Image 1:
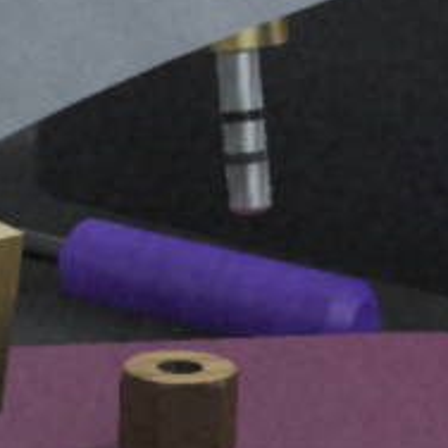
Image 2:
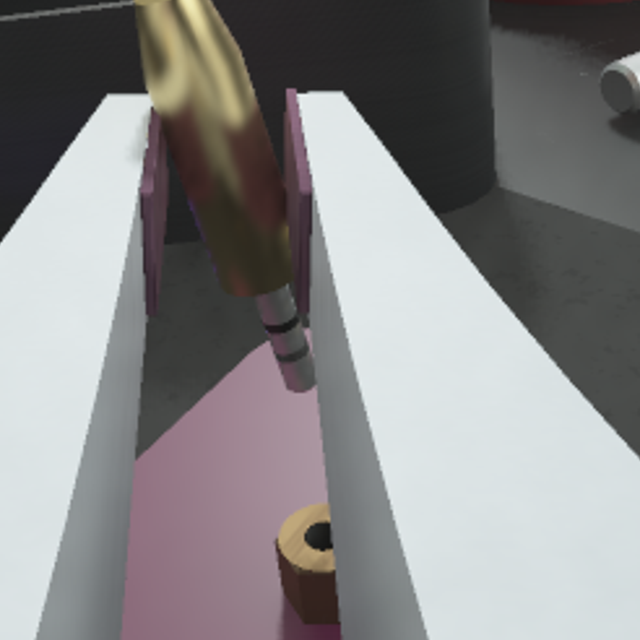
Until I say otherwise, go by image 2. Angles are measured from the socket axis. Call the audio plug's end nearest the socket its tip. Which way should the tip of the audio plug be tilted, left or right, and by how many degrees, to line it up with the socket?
Left, 10 degrees

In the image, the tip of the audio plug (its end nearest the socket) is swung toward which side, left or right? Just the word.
right

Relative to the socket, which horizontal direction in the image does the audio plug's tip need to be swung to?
Left

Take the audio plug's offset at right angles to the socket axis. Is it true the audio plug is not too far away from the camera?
No

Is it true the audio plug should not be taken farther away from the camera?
Yes
